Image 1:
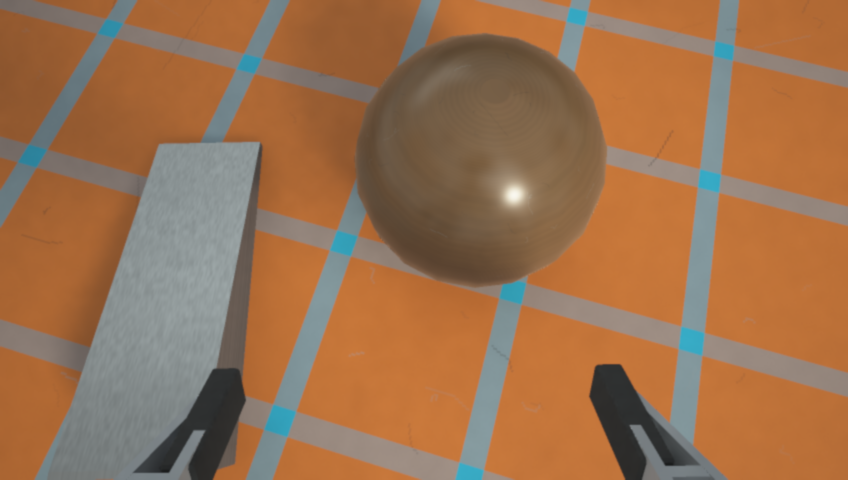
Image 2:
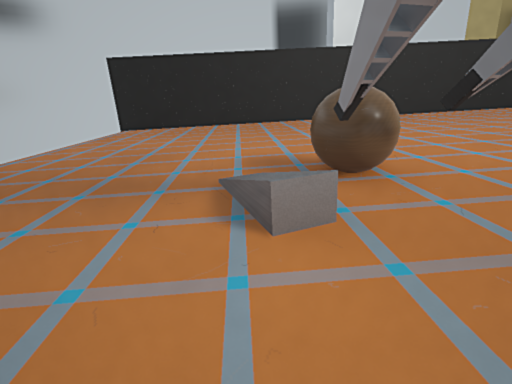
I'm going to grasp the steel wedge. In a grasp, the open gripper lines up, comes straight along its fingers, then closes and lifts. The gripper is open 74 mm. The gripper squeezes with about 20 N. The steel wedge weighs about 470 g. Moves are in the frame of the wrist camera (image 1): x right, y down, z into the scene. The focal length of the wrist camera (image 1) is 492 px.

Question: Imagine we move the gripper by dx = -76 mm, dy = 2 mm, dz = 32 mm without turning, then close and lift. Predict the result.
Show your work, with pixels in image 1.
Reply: Open fingertips: (9, 357) and (278, 354)
Their height above the table: 21 mm
Way in: clear.
The fingers overlap it by 5 mm from their tips.
Width at the pads: 36 mm
Once gripped, the pads press on it head-on.
Weight: about 470 g
Center of mass: (176, 329)
The pads can hold that.
Answer: It's held firmly, and lifts cleanly.

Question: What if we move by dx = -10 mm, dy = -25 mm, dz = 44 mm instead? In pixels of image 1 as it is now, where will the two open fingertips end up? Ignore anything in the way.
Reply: (265, 258) and (510, 256)

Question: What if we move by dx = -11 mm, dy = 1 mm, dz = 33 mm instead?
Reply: (247, 351) and (512, 349)
